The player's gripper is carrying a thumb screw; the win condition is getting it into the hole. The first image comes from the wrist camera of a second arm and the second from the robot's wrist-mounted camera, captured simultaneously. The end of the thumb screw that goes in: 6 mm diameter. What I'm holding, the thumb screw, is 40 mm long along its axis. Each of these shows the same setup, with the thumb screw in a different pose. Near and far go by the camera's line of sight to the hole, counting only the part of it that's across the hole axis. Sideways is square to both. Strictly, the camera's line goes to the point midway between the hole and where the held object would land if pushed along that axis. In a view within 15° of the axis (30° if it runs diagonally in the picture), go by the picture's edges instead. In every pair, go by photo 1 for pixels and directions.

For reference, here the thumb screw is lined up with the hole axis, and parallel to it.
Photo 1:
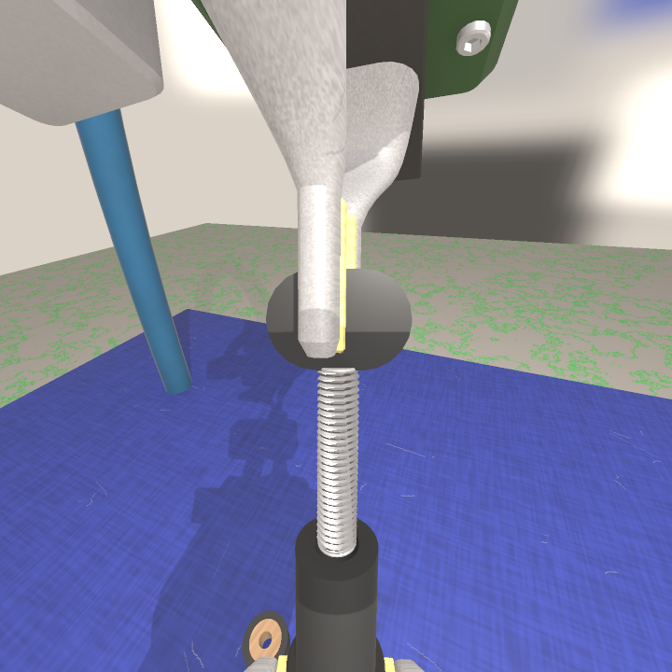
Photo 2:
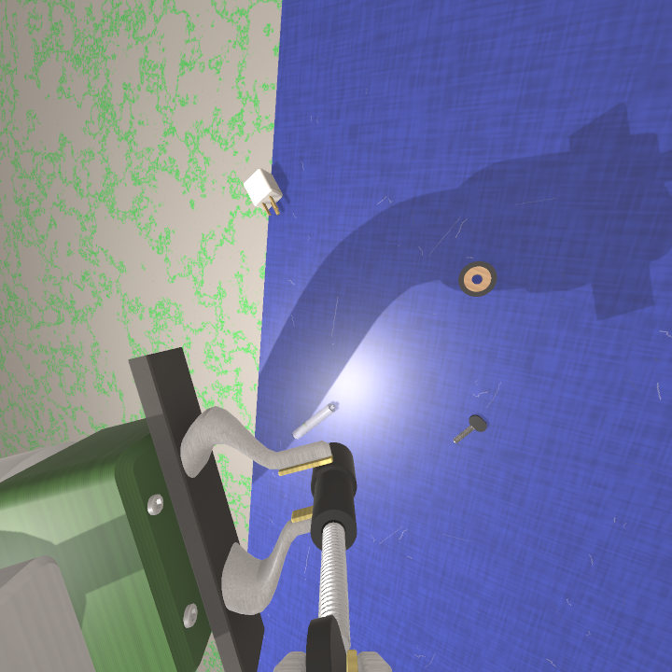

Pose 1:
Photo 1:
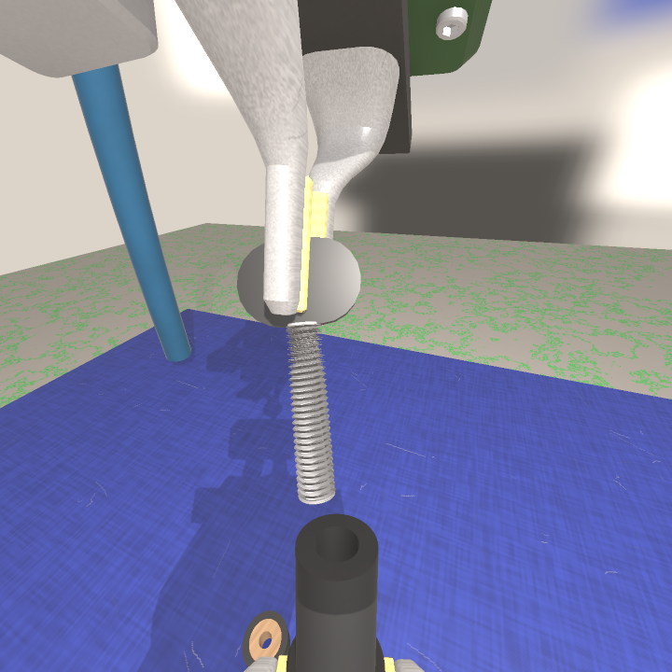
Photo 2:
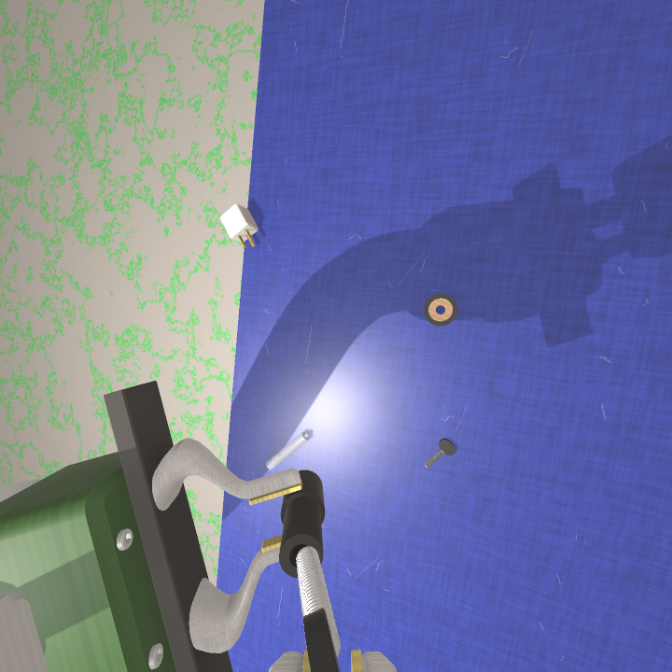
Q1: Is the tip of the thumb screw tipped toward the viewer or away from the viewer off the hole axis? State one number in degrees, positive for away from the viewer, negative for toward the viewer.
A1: -8

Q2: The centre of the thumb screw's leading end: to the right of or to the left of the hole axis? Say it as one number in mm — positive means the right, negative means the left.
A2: -3.1

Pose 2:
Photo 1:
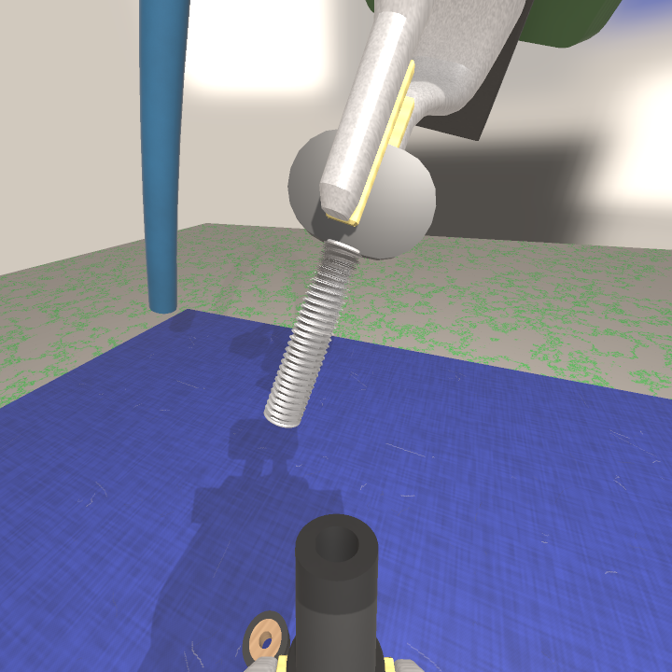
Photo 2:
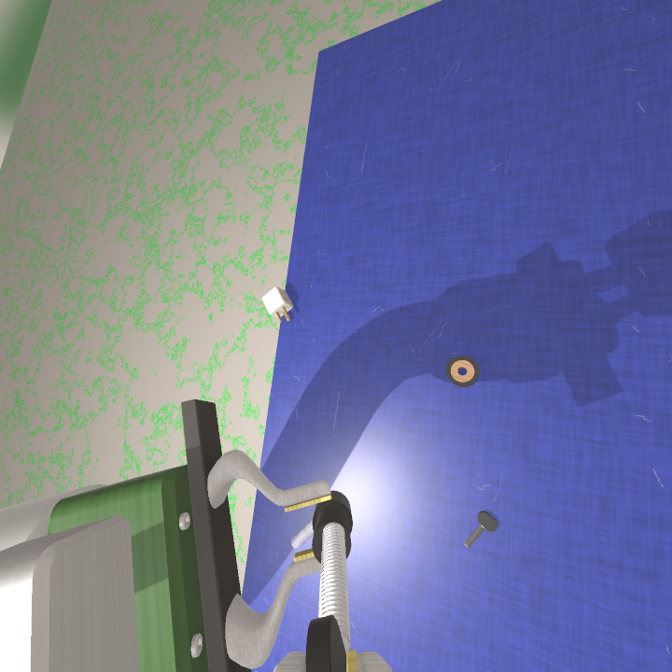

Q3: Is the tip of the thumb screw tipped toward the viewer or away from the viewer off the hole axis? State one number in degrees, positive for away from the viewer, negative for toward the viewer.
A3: 7

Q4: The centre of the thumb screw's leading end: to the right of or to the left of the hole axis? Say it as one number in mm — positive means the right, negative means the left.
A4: -8.2

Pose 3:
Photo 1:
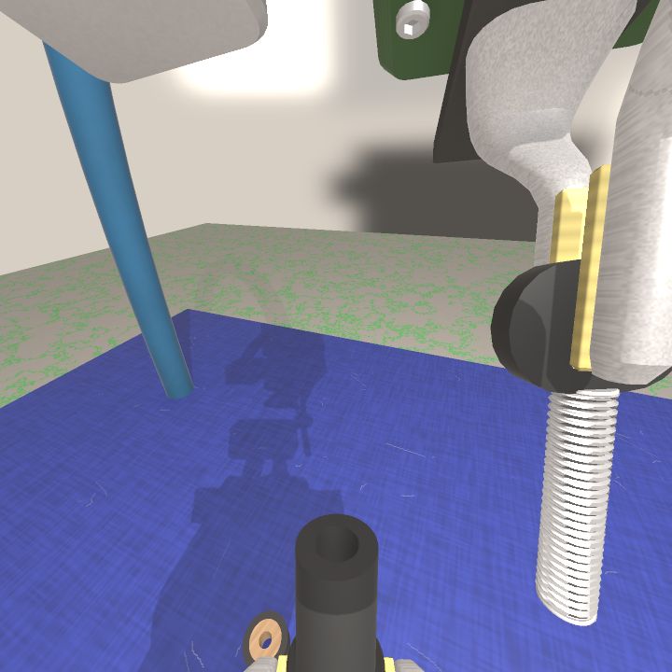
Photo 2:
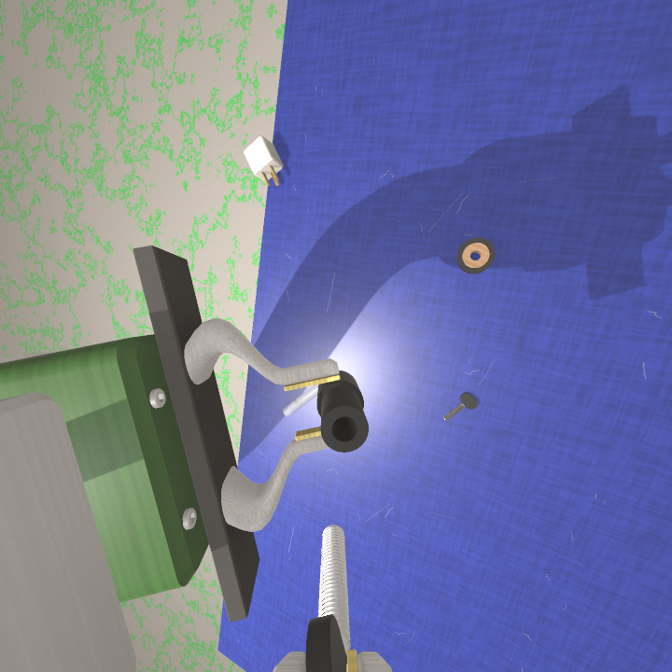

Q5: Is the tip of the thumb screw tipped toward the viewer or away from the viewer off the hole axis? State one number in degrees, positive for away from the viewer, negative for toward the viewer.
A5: 2

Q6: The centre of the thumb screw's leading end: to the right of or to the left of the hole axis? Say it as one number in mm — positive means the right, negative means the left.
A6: 28.7

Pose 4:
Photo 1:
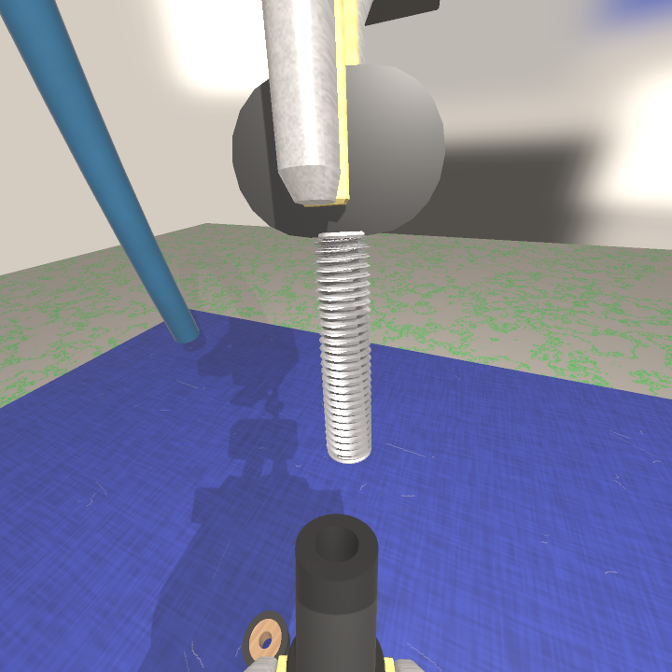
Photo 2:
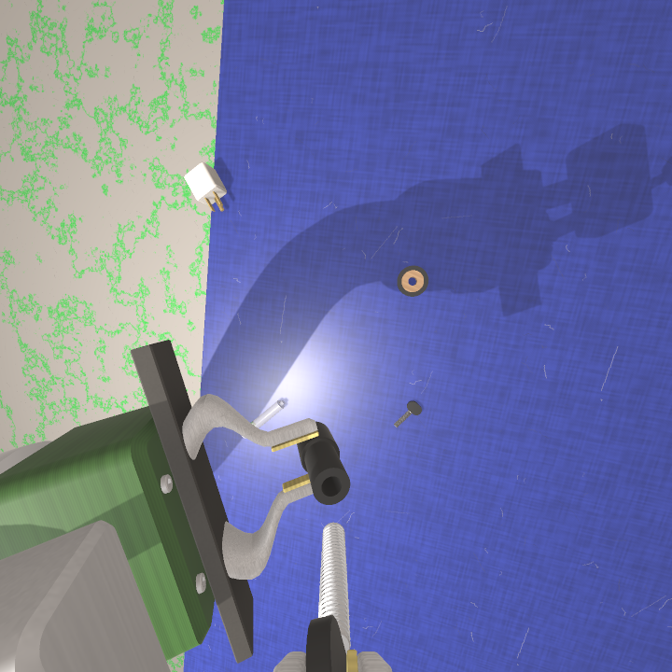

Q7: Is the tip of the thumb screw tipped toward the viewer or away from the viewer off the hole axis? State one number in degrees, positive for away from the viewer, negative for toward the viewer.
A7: 12

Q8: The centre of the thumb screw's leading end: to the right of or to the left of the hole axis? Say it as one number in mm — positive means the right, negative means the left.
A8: 1.6
